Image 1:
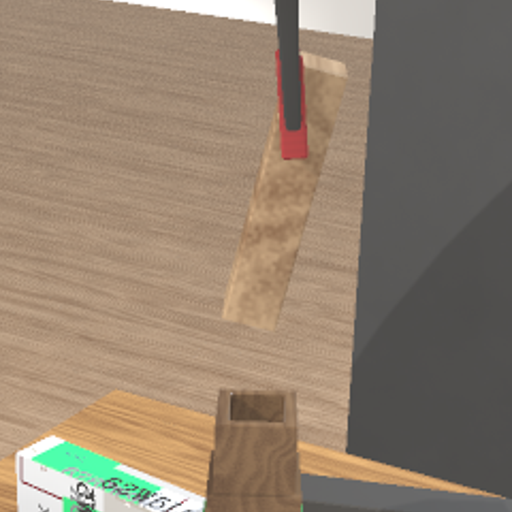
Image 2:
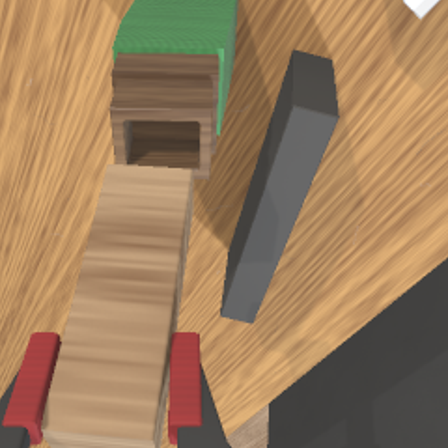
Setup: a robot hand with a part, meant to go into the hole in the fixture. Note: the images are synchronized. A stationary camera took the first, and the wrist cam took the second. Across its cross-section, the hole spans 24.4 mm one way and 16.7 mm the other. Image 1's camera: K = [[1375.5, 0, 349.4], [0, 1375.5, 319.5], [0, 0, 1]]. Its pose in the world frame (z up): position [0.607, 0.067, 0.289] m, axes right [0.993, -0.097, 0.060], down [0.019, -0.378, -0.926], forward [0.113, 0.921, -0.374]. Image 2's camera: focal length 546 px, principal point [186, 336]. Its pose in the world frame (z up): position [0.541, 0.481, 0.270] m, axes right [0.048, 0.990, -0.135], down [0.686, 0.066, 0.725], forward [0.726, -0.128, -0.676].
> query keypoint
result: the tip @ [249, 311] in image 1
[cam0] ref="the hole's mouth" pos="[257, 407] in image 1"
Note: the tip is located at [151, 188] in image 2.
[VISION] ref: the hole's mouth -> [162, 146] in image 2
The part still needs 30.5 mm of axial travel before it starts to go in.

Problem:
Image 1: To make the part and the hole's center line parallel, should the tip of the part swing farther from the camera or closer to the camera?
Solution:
Closer

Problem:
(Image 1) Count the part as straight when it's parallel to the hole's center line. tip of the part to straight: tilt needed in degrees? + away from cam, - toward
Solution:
-4.4°

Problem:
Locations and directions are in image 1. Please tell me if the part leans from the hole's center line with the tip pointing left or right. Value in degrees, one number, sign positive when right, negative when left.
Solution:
-12.6

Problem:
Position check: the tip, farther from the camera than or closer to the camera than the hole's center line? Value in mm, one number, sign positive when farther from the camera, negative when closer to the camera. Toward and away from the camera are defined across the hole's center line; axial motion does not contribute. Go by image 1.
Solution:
-0.9
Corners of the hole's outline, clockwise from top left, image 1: [230, 392], [284, 394], [284, 421], [228, 420]
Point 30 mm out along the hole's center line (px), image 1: [260, 312]
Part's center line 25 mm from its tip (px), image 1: [271, 233]
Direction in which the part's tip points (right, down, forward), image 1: [-0.28, 0.90, 0.33]
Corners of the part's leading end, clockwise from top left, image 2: [106, 163], [193, 169], [193, 210], [114, 205]
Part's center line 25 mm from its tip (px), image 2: [138, 257]
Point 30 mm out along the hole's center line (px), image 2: [155, 197]
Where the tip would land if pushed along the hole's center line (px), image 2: [159, 136]
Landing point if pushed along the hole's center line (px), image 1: [246, 407]

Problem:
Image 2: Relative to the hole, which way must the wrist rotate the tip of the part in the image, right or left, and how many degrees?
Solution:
Left, 2.2 degrees

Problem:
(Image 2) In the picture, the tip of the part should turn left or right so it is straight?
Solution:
left
